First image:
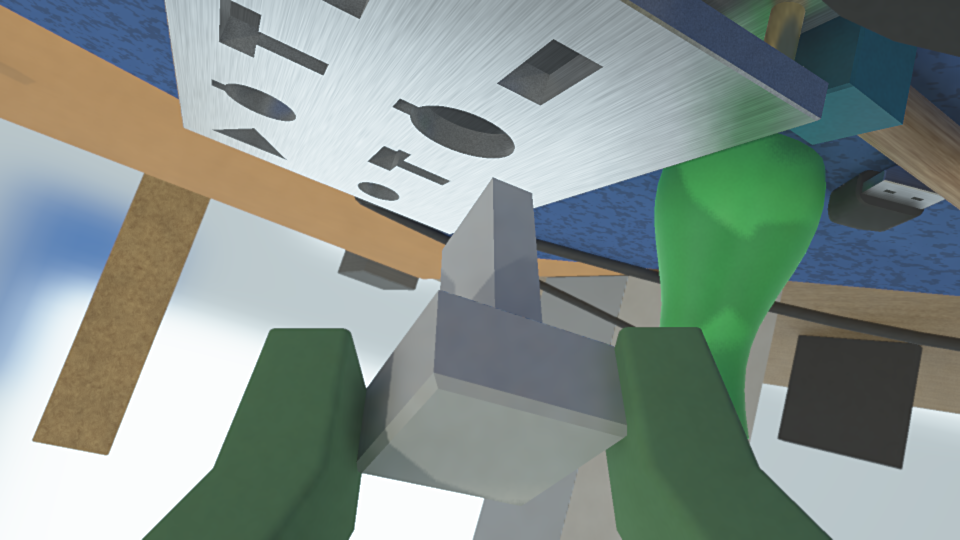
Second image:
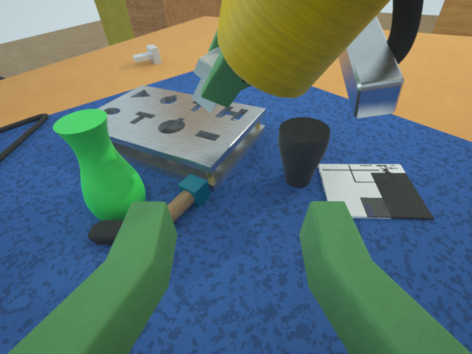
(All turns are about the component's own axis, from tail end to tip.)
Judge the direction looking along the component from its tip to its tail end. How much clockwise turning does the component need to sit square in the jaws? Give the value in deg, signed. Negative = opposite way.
27.8
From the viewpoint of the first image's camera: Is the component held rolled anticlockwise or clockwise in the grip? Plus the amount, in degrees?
27.8° clockwise
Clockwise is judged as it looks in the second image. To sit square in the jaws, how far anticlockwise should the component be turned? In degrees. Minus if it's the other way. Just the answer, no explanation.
27.8
